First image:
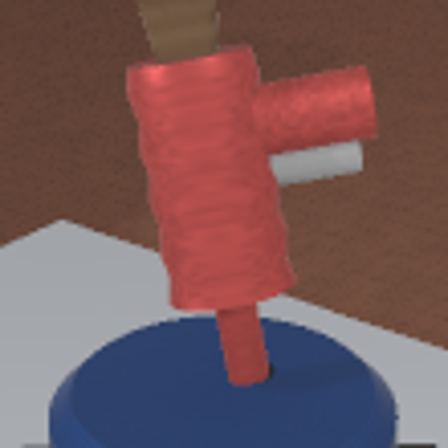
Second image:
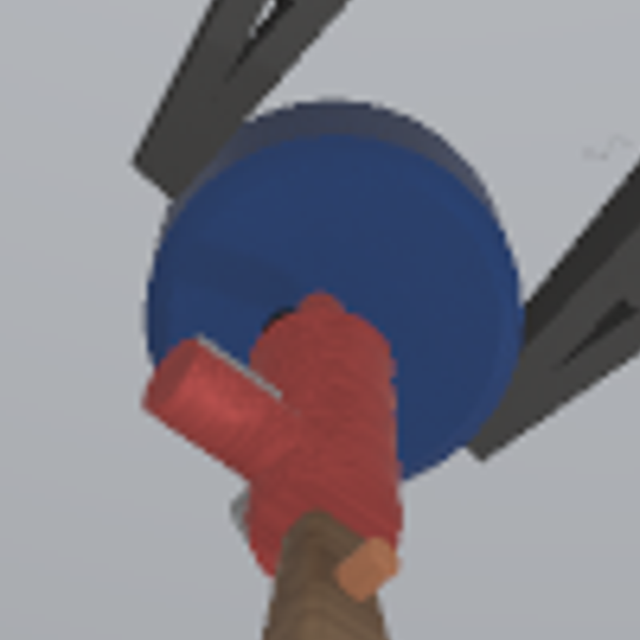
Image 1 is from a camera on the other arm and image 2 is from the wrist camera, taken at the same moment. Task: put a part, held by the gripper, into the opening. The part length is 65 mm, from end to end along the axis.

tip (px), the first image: (249, 377)
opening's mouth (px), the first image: (252, 370)
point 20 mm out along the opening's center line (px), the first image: (253, 177)
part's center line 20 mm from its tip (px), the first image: (209, 169)
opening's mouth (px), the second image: (288, 332)
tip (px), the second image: (319, 310)
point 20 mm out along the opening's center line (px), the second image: (288, 417)
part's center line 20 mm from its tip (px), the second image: (322, 454)
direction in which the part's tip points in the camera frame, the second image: [-0.01, -0.61, 0.79]
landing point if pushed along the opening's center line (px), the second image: (319, 305)
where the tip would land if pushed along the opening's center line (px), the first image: (249, 390)

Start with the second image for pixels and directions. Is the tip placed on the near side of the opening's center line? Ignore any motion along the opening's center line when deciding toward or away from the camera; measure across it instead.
yes

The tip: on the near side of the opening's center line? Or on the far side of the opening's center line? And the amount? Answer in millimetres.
2.4 mm to the near side

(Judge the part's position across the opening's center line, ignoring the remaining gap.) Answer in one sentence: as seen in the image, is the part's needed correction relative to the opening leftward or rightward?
Its needed correction is leftward.

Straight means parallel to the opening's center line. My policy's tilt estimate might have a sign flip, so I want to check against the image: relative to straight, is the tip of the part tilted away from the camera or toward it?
The tip is tilted toward the camera.

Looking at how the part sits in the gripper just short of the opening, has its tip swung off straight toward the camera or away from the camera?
Its tip has swung 15° toward the camera.
